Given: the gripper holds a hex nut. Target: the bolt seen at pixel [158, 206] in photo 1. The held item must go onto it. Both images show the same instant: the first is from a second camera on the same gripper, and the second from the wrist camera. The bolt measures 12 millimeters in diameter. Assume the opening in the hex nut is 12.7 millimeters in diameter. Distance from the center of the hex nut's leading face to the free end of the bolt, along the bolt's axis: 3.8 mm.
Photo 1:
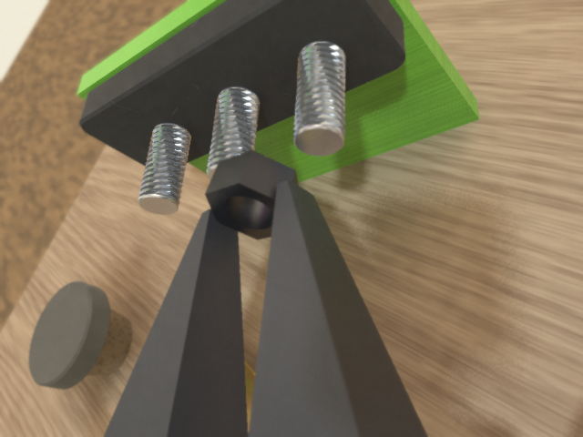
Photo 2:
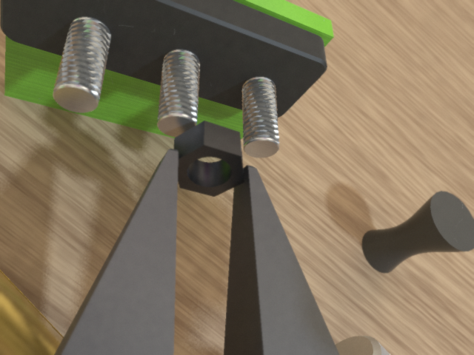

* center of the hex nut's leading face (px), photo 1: [260, 180]
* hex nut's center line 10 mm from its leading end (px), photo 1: [249, 212]
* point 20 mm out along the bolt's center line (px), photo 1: [145, 270]
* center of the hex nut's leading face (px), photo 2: [209, 147]
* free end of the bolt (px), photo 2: [75, 100]
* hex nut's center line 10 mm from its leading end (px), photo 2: [209, 172]
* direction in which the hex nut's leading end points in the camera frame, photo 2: [-0.04, -0.75, 0.66]
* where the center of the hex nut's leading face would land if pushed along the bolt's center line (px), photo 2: [209, 137]
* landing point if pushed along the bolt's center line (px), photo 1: [262, 167]
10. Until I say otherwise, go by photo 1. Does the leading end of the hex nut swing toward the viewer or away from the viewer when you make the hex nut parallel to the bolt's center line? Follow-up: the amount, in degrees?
5° toward
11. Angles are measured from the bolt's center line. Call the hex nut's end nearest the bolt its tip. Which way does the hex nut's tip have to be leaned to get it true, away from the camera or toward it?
Toward
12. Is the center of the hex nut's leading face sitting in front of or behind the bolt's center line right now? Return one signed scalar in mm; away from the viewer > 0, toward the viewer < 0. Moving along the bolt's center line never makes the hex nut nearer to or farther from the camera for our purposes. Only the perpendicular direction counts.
-29.9
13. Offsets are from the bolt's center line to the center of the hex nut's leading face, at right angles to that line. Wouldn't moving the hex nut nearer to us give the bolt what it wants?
No
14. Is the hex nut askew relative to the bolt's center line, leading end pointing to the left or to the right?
right
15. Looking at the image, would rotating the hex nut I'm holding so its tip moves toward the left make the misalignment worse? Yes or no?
No
